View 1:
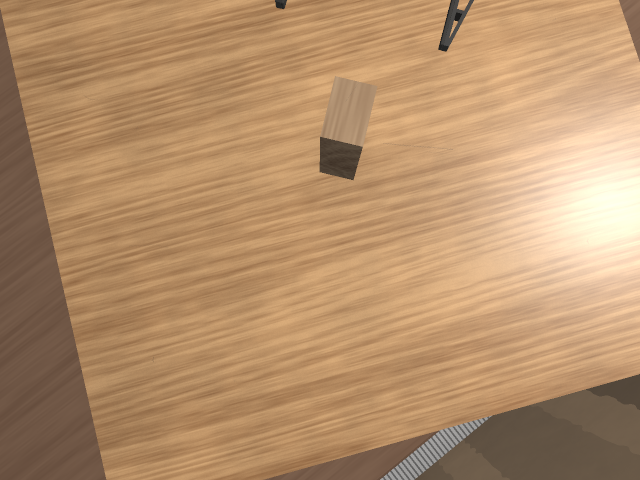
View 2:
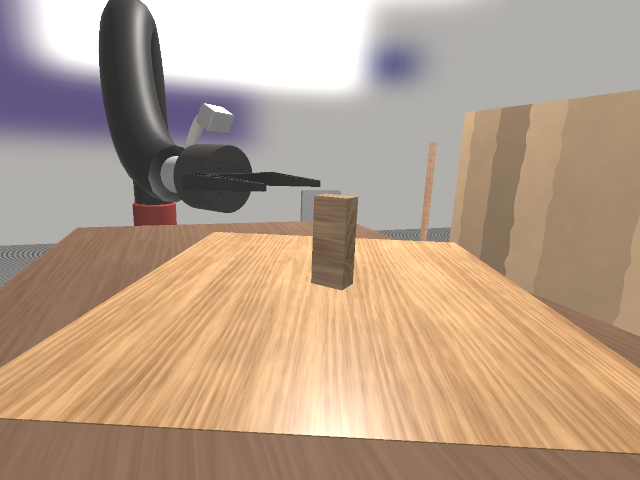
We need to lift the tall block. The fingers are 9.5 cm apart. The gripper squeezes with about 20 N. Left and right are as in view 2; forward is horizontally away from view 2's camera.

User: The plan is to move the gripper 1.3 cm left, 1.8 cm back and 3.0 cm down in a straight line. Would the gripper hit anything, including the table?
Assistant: No.
